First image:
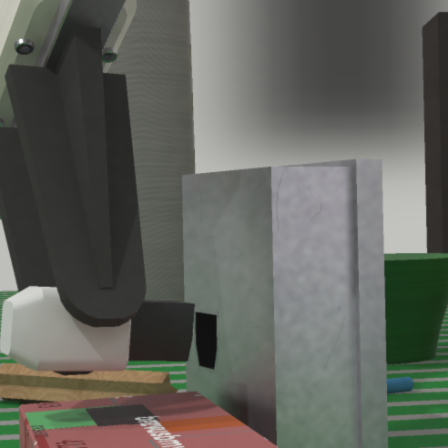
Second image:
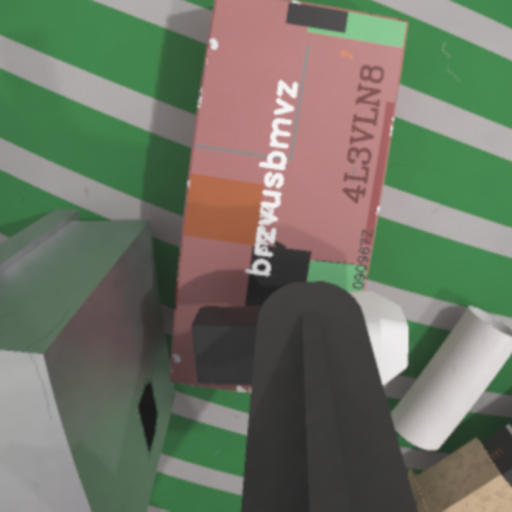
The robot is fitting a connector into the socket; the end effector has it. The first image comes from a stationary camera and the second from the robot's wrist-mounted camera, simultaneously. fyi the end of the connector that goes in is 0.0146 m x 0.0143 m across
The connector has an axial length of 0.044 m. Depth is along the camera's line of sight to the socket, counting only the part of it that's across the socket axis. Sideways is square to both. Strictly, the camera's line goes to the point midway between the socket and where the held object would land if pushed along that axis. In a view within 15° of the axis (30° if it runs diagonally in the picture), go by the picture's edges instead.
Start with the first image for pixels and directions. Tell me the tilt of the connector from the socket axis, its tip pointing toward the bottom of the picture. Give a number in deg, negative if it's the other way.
5
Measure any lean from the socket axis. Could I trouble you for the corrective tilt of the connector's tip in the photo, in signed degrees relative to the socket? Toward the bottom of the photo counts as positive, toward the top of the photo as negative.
-5°
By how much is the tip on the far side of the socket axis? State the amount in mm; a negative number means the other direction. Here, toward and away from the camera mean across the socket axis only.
-25.1
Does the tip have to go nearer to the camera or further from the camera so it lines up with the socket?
further
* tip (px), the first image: (183, 330)
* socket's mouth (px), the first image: (206, 340)
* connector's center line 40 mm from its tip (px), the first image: (22, 327)
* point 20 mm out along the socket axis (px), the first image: (137, 346)
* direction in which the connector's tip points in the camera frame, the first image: [0.85, 0.08, 0.52]
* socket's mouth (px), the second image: (148, 413)
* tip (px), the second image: (200, 339)
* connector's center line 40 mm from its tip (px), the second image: (385, 337)
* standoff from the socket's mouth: 16.8 mm
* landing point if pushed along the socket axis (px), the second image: (126, 339)
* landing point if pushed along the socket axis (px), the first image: (243, 326)
